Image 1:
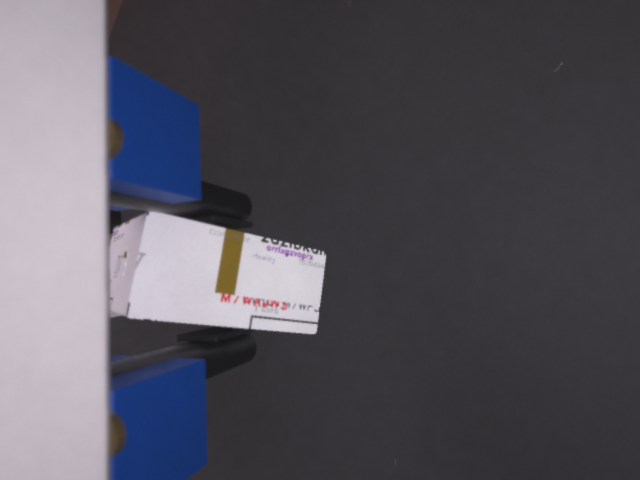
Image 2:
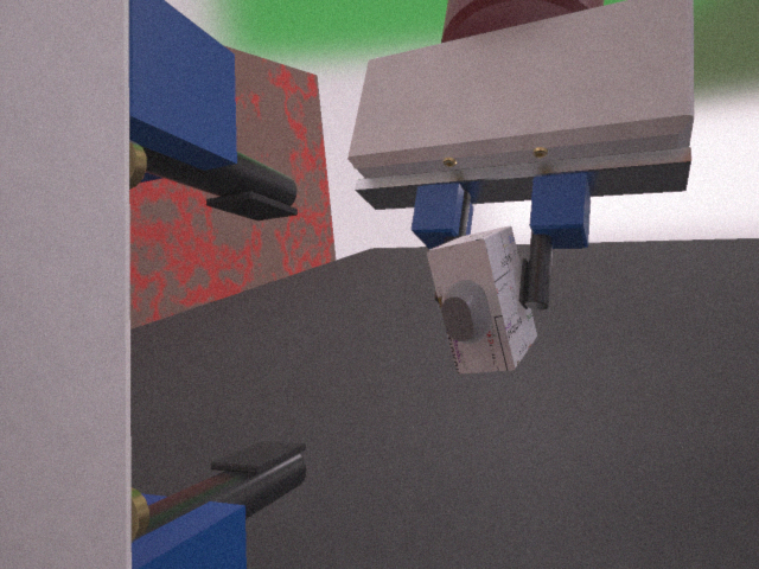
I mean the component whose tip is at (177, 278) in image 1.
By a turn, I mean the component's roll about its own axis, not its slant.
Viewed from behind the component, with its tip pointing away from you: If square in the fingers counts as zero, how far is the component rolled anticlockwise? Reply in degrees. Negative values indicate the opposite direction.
-11
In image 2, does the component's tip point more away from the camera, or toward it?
Toward
